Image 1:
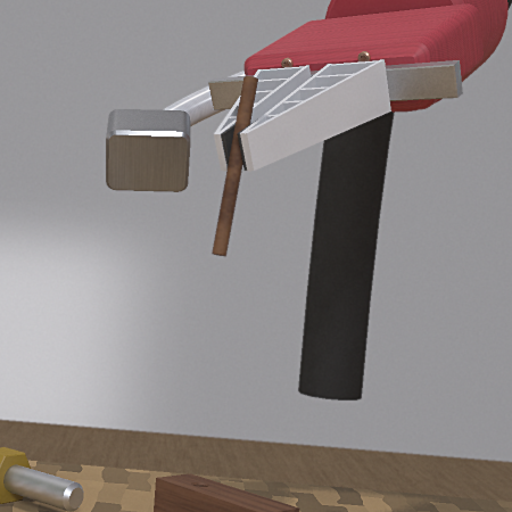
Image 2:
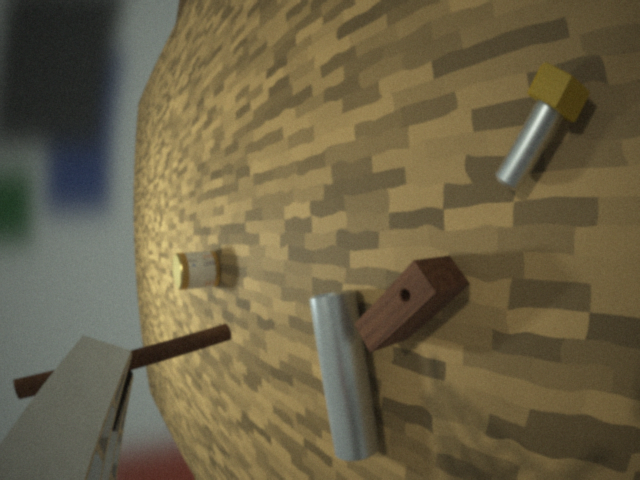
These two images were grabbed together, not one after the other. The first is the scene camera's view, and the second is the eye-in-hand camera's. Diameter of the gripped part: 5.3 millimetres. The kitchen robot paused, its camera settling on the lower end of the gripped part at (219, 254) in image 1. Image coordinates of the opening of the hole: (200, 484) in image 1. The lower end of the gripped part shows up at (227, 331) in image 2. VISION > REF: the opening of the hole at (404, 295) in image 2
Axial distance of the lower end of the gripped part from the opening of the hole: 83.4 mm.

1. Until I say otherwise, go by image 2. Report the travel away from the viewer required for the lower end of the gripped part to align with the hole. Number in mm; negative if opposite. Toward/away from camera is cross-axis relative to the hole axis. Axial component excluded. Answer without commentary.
+1
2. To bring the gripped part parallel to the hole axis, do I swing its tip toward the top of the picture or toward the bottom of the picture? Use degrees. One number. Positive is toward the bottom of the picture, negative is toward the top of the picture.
+8
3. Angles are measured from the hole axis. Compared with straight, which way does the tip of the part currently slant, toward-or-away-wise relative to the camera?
Away from the camera
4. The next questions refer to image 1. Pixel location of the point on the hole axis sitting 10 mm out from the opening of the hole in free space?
(202, 457)
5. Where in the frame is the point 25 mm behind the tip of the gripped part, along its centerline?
(231, 186)
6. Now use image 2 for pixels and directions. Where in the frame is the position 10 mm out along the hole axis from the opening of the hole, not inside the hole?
(390, 298)
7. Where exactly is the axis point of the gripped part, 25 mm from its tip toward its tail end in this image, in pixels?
(151, 354)
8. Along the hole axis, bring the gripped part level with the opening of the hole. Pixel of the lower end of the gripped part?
(405, 296)
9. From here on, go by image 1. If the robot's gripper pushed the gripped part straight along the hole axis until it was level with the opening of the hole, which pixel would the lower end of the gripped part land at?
(201, 484)
